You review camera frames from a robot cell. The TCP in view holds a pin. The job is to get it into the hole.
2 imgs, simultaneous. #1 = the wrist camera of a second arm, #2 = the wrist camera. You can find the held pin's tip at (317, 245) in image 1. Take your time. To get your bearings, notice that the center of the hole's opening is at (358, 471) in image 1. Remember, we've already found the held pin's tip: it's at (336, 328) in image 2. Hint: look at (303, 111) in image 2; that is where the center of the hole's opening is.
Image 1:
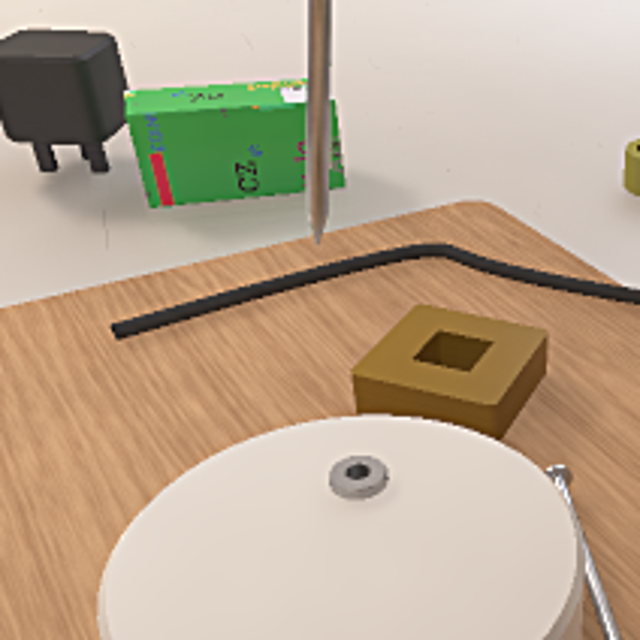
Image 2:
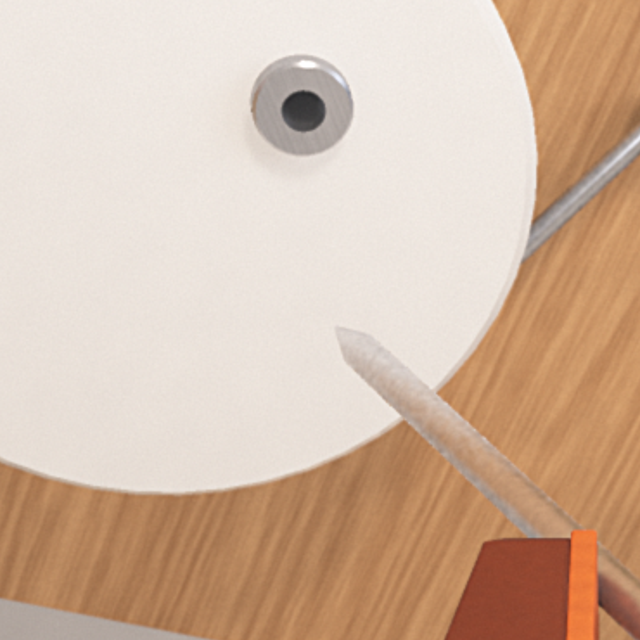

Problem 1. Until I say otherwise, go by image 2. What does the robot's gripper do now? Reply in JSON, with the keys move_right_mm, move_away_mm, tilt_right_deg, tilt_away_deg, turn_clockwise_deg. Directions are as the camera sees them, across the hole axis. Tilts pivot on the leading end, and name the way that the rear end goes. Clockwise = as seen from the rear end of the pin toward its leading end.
{"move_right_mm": 2.0, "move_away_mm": 0.2, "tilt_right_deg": -18, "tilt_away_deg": 2, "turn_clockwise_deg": 0}
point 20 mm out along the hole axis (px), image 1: (346, 391)
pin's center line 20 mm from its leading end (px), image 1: (318, 119)
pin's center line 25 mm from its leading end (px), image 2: (452, 436)
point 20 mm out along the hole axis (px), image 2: (322, 185)
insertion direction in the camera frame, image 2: [-0.25, -0.60, 0.76]
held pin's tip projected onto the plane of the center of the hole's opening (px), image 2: (286, 113)
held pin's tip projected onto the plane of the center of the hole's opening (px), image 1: (351, 477)

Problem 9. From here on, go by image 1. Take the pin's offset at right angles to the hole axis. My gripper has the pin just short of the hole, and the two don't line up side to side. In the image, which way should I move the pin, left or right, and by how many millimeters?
Right, 1.4 mm

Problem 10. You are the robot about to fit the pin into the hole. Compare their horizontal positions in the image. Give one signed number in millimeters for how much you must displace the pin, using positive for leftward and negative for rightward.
-1.4 mm

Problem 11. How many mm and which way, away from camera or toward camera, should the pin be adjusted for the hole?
1.5 mm away from the camera.

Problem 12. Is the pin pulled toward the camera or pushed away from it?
pulled
